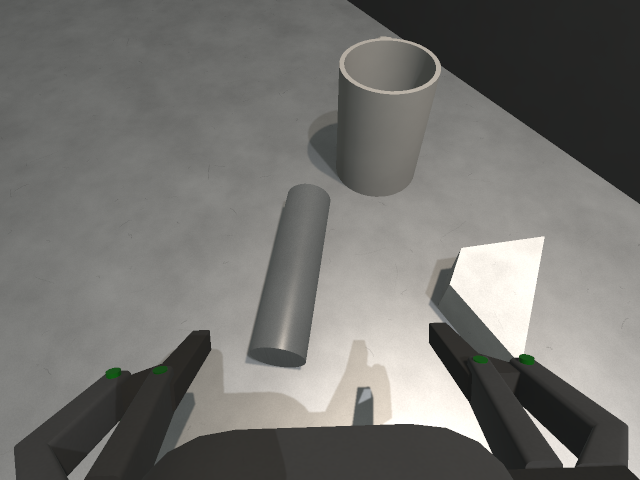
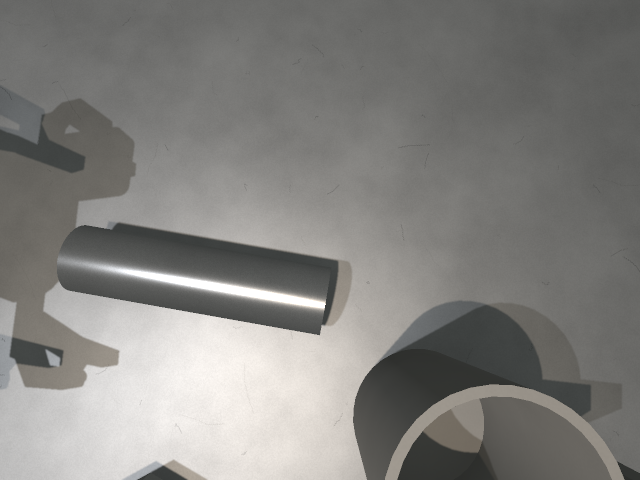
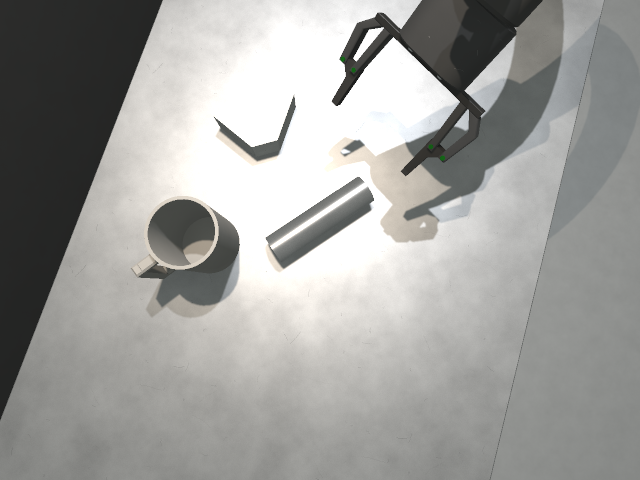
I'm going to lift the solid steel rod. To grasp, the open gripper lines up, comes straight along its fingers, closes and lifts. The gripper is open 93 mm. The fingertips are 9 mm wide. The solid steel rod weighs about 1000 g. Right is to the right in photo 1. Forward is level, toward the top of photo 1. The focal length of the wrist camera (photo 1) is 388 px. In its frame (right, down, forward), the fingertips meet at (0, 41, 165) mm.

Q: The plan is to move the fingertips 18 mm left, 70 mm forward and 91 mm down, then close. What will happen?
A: It swings in the fingers, since they grip too far from its center of mass.

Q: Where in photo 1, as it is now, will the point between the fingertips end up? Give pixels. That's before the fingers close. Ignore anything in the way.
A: (295, 291)
